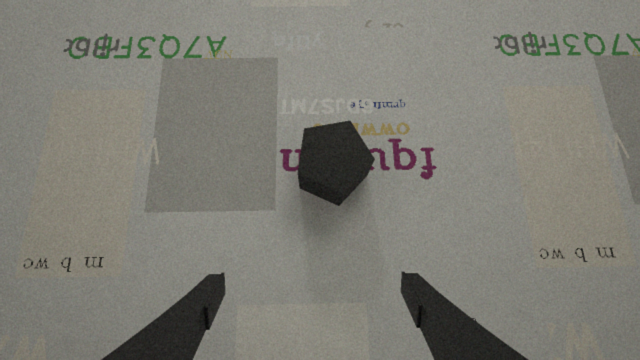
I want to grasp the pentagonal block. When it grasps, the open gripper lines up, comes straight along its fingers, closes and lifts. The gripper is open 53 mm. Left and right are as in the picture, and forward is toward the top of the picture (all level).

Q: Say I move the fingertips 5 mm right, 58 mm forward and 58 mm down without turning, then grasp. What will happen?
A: It's held firmly, and lifts cleanly.
